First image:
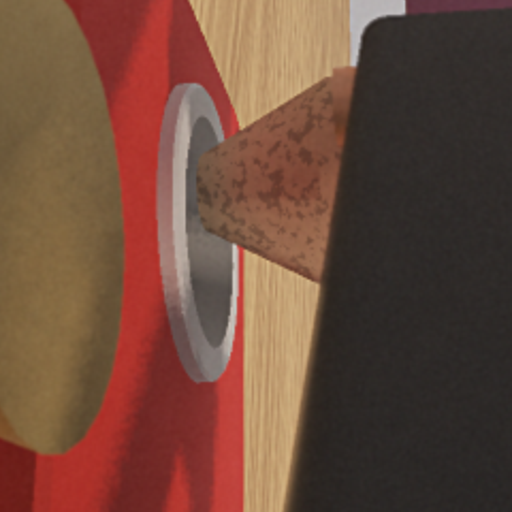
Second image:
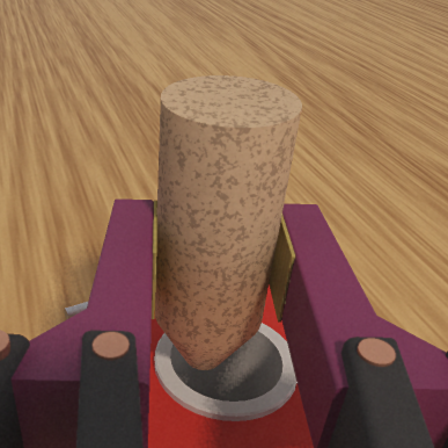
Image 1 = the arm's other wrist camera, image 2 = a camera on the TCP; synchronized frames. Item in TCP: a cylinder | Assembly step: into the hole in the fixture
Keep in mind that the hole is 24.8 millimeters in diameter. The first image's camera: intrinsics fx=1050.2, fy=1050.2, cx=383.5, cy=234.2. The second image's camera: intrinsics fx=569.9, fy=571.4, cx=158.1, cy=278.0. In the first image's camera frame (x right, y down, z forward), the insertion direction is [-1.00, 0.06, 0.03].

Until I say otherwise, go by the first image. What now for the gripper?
Move the cylinder 4 mm down in the image and 3 mm away from the camera. Then push it straight in.
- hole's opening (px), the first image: [211, 232]
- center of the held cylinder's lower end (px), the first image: [205, 192]
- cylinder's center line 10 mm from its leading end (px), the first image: [300, 187]
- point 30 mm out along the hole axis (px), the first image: [492, 216]
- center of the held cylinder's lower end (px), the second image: [203, 356]
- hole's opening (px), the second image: [226, 358]
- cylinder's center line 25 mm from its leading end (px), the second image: [212, 265]
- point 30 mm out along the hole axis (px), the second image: [243, 244]
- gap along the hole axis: 0 mm
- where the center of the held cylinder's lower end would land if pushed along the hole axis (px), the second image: [202, 357]
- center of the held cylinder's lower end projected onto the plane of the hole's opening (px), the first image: [203, 193]
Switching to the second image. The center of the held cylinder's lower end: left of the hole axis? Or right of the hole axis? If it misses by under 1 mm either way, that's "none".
left
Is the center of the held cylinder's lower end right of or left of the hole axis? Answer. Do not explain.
left
